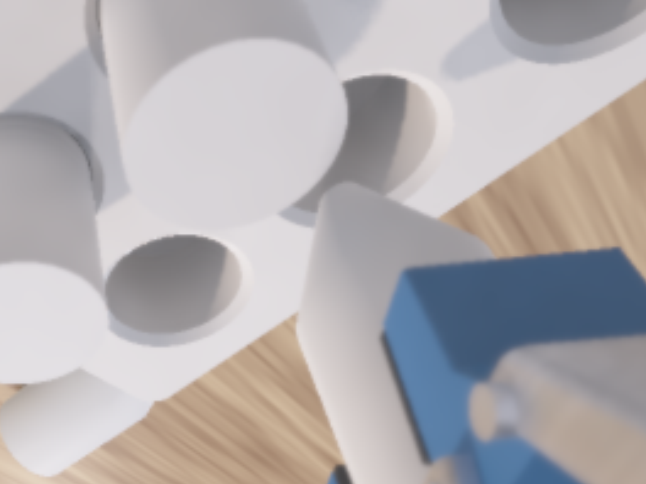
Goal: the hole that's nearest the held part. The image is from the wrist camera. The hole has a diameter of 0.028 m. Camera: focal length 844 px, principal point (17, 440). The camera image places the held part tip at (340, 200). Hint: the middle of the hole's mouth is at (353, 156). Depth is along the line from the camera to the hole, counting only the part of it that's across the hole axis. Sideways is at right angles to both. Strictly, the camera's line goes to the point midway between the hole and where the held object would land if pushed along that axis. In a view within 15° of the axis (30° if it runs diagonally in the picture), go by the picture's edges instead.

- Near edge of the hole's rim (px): (330, 95)
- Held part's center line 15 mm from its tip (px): (371, 261)
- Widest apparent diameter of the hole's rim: 181 px
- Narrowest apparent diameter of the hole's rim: 121 px
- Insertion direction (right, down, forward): [-0.03, -0.81, 0.58]
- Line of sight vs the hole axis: 42 deg
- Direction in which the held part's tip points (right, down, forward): [-0.07, -0.78, 0.62]
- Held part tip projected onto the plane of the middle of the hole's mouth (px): (319, 143)
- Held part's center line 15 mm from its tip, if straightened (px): (366, 265)
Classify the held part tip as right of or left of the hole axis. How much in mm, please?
4.3 mm left
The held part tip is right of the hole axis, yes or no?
No
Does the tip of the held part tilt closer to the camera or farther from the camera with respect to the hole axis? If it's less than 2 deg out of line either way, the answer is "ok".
ok
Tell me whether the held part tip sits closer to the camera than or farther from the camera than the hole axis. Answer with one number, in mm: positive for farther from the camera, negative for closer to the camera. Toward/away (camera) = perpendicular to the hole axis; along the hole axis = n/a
-6.0
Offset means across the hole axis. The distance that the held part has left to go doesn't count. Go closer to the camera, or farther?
Farther.
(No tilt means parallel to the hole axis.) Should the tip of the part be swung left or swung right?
It should be swung right.
